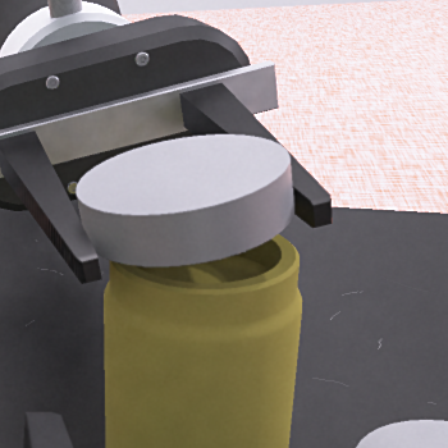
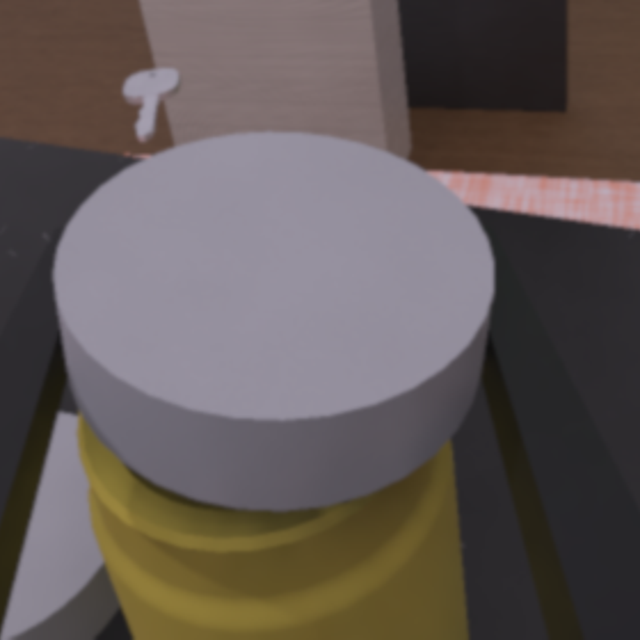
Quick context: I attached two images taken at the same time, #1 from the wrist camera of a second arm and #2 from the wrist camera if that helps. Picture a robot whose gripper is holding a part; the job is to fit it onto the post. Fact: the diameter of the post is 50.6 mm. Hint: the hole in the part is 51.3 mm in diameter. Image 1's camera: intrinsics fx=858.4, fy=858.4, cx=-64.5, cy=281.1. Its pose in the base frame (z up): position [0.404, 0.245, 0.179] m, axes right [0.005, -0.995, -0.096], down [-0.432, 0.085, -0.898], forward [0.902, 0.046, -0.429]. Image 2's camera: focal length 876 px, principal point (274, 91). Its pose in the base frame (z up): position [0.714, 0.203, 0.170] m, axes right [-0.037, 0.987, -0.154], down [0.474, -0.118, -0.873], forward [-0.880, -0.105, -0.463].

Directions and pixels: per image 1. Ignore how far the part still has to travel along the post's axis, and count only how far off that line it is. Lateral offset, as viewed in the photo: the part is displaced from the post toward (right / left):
Left

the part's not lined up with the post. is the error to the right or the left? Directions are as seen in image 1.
to the left

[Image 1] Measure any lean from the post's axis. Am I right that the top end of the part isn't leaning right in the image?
Yes

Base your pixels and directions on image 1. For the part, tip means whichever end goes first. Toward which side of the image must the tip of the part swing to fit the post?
Left
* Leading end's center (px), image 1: (185, 220)
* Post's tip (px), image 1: (201, 250)
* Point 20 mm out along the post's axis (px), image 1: (204, 182)
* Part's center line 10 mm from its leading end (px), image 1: (181, 187)
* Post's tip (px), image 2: (251, 379)
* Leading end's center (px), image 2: (274, 329)
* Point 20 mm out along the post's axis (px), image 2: (226, 270)
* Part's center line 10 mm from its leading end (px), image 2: (274, 272)
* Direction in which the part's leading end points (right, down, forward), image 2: [0.00, 0.87, 0.48]
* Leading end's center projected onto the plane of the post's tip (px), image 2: (284, 378)
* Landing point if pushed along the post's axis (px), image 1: (184, 251)
